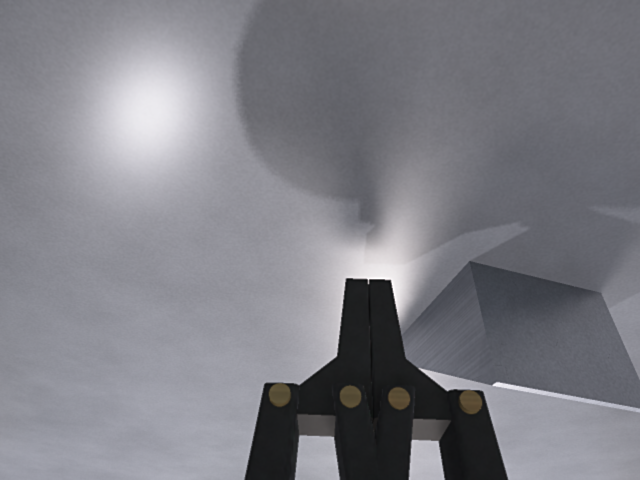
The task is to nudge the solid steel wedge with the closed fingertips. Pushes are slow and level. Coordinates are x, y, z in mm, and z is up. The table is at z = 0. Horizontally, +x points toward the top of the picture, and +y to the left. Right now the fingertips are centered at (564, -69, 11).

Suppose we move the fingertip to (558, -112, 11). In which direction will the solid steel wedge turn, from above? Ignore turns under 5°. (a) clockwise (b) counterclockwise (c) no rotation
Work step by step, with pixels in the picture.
The push goes from (366, 293) to (516, 310).
In the picture, it goes mostly right.
The center of mass is at (504, 348). Projected to the push's height, it's at (502, 342).
The push's line passes above the center of mass.
Pushing right, above the center of mass, turns it clockwise.
Answer: a
